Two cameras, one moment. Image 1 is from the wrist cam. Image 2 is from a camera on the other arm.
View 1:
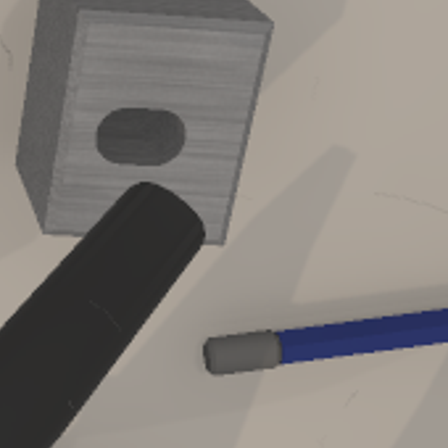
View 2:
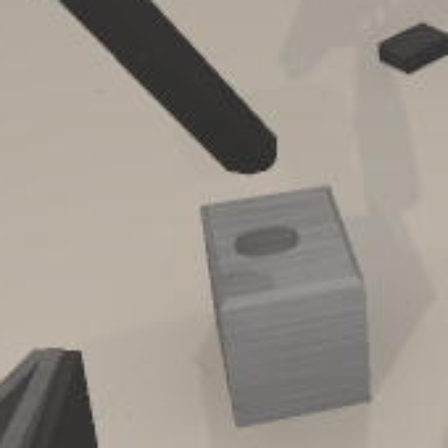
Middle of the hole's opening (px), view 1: (140, 137)
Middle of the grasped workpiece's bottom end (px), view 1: (170, 210)
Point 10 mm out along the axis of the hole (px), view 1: (154, 157)
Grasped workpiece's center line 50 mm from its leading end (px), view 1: (49, 357)
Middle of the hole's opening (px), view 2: (266, 241)
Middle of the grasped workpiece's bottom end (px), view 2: (260, 163)
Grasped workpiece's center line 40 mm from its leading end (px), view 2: (147, 44)
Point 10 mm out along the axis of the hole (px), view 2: (263, 206)
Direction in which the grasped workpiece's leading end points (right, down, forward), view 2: [0.48, 0.60, 0.63]
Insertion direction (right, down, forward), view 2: [0.02, 0.85, 0.53]
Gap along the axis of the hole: 24 mm
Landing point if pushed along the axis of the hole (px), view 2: (269, 250)
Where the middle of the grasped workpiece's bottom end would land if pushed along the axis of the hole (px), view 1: (136, 157)
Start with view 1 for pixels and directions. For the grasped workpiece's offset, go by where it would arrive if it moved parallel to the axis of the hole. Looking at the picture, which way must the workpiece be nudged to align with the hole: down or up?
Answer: Up
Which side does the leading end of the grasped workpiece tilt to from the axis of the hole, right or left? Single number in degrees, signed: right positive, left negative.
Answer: 31
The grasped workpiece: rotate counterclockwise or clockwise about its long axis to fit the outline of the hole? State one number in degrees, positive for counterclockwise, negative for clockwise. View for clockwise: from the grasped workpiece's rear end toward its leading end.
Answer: 26
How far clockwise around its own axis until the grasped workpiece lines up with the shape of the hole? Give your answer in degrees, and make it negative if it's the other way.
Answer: -26
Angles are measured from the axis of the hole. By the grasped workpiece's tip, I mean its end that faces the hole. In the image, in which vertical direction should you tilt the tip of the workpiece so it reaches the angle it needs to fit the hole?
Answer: Down
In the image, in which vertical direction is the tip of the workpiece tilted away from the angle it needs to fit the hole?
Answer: Up
